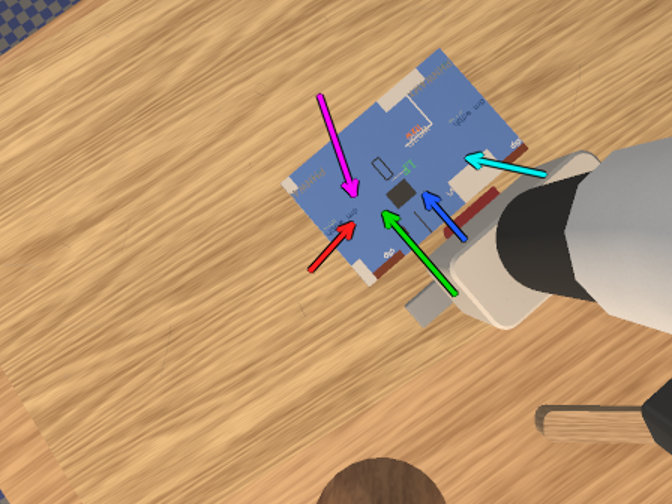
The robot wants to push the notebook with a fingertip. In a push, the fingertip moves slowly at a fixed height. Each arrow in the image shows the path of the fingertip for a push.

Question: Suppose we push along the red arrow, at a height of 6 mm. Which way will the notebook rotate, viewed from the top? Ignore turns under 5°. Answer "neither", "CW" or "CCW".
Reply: neither
